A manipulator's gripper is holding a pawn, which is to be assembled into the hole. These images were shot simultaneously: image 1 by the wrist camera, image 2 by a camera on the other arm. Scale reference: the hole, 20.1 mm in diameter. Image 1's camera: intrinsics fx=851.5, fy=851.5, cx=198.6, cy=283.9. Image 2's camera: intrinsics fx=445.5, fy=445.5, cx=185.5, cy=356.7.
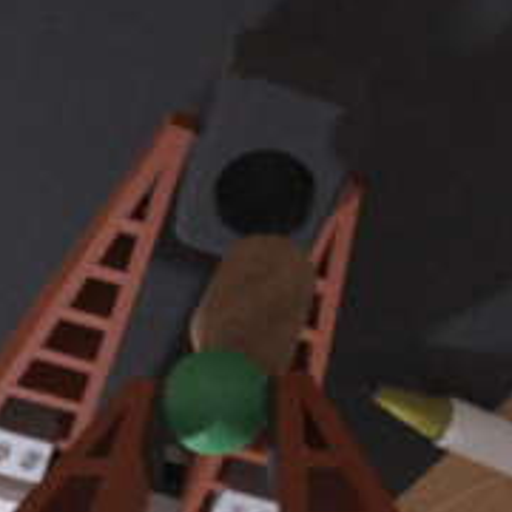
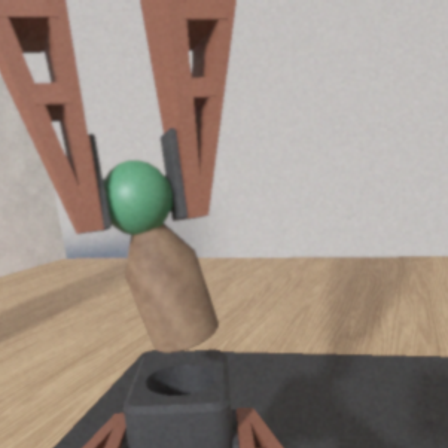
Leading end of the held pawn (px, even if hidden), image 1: [269, 274]
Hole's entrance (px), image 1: [265, 196]
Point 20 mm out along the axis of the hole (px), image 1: [266, 253]
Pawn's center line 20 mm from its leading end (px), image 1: [241, 341]
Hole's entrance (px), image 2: [180, 379]
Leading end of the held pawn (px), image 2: [186, 335]
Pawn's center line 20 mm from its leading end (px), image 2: [159, 261]
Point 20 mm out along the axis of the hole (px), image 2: [173, 311]
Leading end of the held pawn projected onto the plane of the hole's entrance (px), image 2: [191, 389]
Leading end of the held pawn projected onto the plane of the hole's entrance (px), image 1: [268, 230]
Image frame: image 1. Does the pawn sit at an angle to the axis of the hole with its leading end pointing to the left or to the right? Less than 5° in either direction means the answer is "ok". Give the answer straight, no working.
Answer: Right
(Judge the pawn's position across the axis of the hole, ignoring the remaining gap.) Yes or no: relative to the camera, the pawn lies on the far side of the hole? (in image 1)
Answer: Yes
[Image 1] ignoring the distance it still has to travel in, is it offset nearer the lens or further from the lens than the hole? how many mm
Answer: further from the lens, 7.6 mm
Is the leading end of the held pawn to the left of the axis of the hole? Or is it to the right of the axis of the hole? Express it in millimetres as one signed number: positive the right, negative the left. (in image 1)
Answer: 0.5
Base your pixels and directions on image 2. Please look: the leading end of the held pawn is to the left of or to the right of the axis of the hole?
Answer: Right
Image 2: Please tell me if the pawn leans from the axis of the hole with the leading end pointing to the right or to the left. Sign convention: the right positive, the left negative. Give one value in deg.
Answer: 14.0
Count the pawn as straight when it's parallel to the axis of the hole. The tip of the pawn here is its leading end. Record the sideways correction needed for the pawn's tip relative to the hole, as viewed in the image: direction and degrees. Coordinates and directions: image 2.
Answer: Left, 14.0°
